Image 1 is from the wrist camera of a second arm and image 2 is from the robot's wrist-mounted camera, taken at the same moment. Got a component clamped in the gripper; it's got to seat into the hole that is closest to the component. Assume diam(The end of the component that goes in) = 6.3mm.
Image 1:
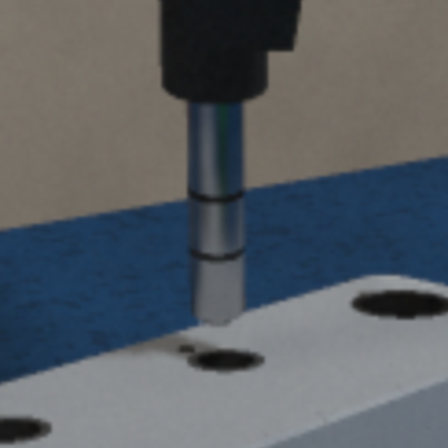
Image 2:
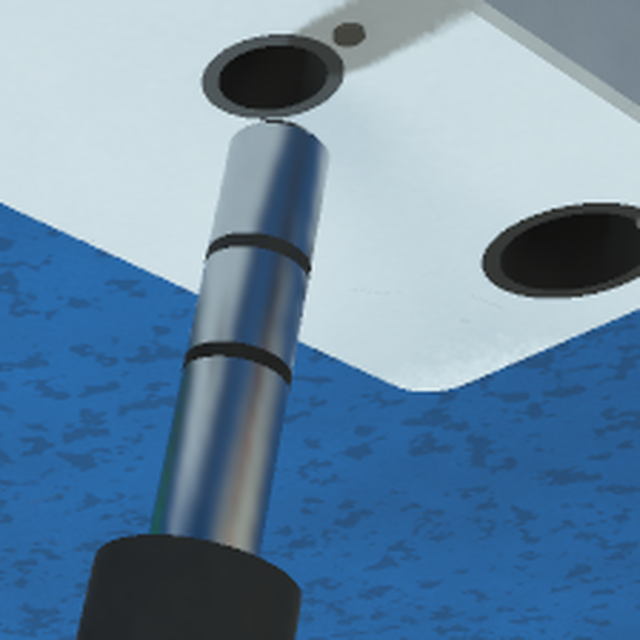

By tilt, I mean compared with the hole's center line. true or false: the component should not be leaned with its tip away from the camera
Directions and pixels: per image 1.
true
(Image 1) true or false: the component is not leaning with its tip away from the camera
false
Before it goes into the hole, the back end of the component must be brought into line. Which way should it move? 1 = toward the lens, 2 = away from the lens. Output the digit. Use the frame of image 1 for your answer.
2
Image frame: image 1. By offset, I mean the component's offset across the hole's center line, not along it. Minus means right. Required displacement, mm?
-0.8 mm
